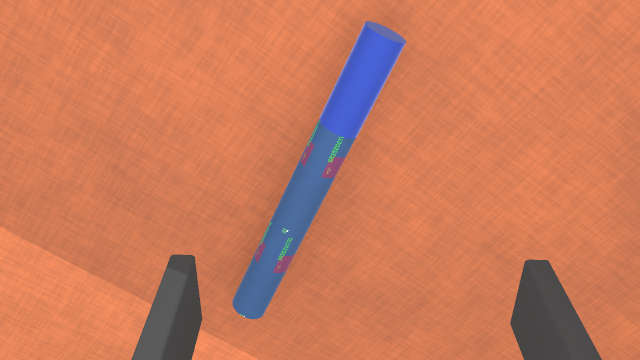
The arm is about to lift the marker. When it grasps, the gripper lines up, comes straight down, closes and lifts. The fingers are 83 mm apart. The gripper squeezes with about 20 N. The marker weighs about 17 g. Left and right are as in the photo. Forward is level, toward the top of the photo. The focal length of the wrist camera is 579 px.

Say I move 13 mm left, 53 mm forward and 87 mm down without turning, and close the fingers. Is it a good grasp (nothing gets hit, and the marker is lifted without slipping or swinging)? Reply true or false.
false

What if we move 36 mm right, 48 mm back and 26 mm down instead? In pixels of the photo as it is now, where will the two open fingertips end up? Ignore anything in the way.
[333, 345] and [575, 349]

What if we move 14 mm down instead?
[208, 255] and [502, 259]

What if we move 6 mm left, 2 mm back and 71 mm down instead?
[221, 163] and [445, 167]
